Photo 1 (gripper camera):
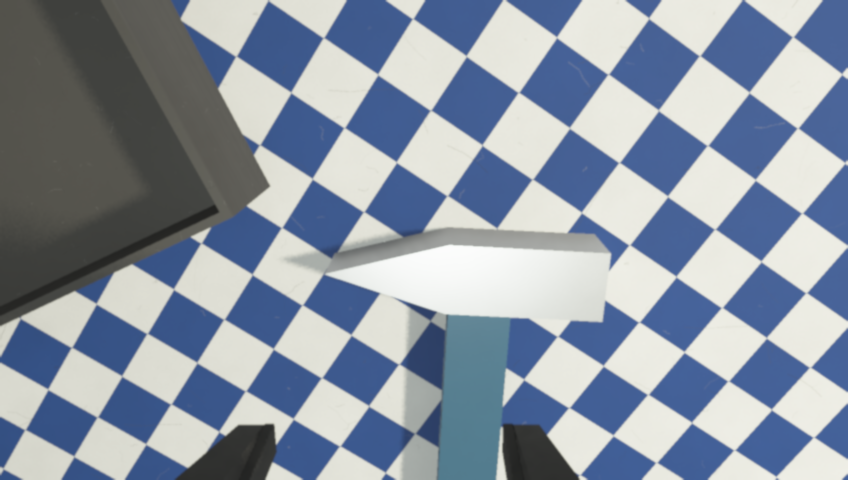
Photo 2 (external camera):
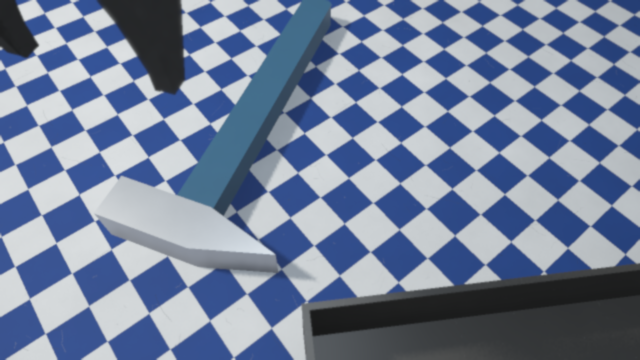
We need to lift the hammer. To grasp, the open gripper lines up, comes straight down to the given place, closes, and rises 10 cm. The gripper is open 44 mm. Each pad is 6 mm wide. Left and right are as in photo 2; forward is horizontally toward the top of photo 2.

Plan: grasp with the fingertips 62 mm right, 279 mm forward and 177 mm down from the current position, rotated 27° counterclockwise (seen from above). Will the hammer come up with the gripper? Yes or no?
No
